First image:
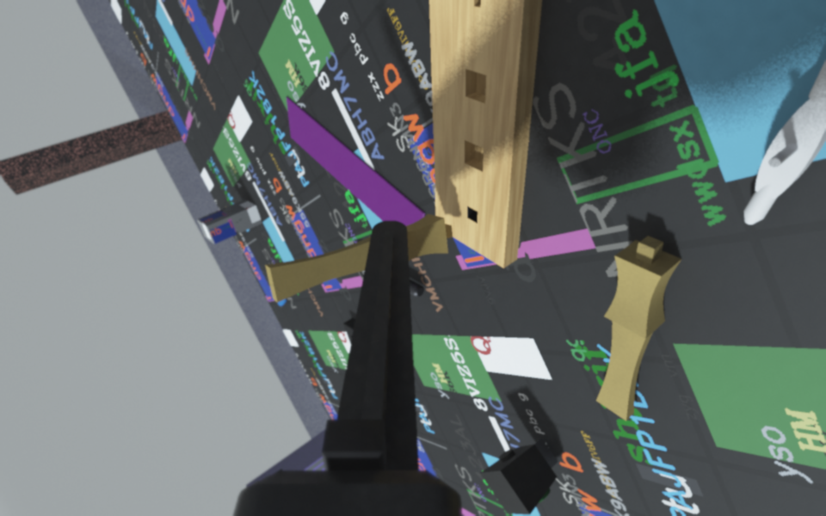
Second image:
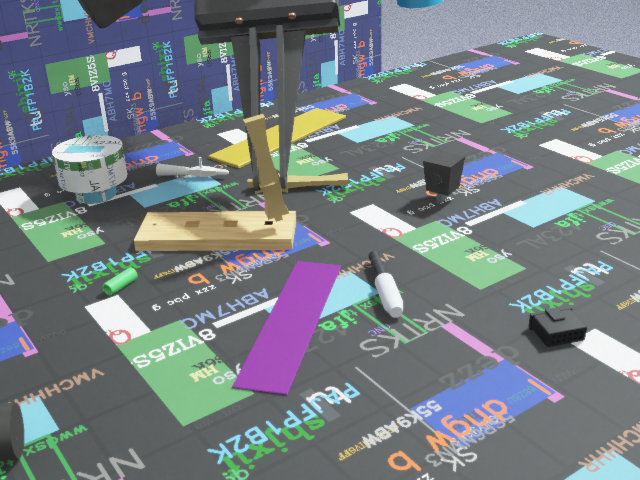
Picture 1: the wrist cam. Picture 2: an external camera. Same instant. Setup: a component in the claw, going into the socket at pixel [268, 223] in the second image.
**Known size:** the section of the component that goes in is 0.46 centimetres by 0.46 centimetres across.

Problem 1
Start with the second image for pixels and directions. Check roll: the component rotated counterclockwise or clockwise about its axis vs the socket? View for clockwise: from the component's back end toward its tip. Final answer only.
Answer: Counterclockwise
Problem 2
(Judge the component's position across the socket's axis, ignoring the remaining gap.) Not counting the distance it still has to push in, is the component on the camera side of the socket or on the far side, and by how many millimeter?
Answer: On the camera side, 7.2 mm.
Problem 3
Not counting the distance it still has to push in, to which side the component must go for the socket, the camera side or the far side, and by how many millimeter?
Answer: To the far side, 7.2 mm.
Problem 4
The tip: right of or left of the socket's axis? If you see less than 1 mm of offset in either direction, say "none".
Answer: Right
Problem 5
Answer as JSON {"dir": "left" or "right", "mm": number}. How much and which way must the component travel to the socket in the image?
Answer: {"dir": "left", "mm": 6.3}
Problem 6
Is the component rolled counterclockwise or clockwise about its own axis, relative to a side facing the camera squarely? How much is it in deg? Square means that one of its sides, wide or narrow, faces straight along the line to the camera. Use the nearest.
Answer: Unclear from this view: somewhere between 8° clockwise and 55° counterclockwise. I'd look again from closer, or from another side.
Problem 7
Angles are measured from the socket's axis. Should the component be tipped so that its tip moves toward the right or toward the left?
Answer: Its tip should move toward the left.
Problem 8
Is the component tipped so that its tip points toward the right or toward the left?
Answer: Its tip points toward the right.
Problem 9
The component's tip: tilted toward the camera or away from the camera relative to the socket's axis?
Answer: Away
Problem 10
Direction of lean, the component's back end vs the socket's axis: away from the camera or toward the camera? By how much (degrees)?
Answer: 6° toward
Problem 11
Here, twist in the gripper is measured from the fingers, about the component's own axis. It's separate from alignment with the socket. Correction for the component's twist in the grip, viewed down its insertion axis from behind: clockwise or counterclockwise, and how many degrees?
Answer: Clockwise 18°
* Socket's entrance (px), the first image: [472, 214]
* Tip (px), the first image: [448, 229]
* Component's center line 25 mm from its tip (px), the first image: [393, 246]
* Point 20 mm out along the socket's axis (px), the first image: [432, 237]
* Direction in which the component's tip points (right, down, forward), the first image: [0.84, -0.27, 0.48]
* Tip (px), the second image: [278, 219]
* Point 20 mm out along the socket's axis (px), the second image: [266, 194]
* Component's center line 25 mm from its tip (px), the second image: [270, 185]
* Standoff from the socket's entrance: 6.1 mm
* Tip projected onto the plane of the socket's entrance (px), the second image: [279, 227]
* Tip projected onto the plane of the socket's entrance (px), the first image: [460, 223]
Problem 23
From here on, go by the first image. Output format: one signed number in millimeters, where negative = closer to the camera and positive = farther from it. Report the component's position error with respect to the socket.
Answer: 9.6
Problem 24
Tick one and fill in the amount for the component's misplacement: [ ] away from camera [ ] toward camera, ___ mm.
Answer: Away from camera, 9.6 mm
